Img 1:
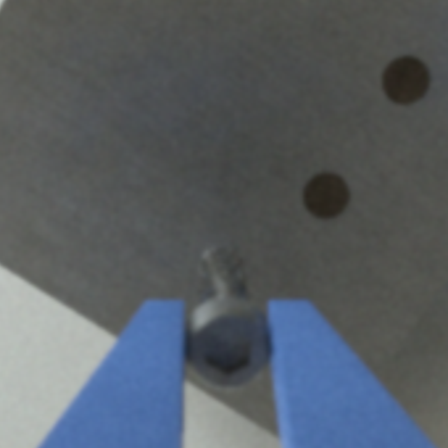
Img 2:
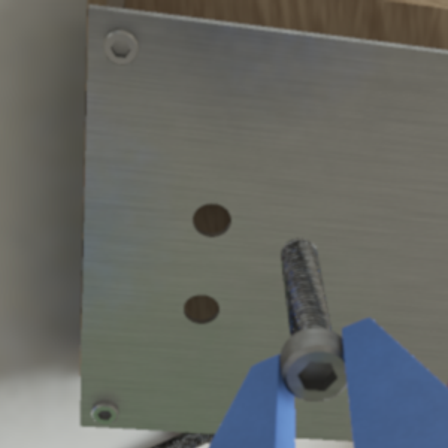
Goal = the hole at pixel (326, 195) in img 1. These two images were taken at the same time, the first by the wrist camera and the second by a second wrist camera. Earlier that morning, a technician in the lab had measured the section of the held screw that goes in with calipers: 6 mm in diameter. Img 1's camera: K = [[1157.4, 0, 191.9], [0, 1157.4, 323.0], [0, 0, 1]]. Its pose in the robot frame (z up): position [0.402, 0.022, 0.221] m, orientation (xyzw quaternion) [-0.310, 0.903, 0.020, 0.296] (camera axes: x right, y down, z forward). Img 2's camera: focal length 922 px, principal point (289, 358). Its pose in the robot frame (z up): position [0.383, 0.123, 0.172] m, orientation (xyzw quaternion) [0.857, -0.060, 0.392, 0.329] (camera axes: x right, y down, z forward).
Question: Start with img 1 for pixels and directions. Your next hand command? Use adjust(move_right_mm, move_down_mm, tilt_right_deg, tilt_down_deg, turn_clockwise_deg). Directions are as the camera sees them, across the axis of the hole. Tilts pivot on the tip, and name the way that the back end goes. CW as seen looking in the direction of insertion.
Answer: adjust(17.2, -4.5, 0, -3, 0)
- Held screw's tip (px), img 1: (221, 268)
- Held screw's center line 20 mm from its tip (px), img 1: (225, 315)
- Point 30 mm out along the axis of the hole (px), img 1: (353, 232)
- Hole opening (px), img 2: (212, 220)
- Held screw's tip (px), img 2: (298, 253)
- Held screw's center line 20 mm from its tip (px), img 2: (309, 323)
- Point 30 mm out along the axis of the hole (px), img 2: (215, 312)
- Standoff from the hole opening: 31 mm
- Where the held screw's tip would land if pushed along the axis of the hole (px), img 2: (283, 164)
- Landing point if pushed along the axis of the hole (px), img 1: (215, 224)
